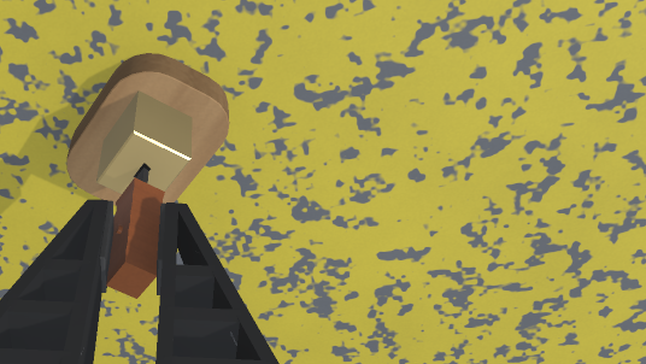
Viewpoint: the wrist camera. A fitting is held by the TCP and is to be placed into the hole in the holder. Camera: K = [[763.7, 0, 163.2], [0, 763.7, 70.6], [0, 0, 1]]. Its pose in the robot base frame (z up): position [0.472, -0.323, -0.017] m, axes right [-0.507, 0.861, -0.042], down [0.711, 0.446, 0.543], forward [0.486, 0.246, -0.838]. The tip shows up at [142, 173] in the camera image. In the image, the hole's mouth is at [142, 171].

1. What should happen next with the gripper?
It's lined up and straight, so push it straight in.

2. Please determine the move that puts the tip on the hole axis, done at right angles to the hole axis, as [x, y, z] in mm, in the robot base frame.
[0.0, 0.0, 0.0]

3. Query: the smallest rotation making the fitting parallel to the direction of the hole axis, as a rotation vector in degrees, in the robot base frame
[0, 0, 0]

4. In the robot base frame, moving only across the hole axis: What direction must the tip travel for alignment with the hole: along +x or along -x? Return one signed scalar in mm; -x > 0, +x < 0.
0
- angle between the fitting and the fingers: 0°
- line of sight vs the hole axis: 41°
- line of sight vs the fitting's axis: 41°
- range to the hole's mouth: 17.3 cm
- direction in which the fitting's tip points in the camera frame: [0.05, -0.55, 0.84]
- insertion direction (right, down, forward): [0.04, -0.54, 0.84]

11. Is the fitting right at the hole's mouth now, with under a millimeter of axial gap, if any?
yes
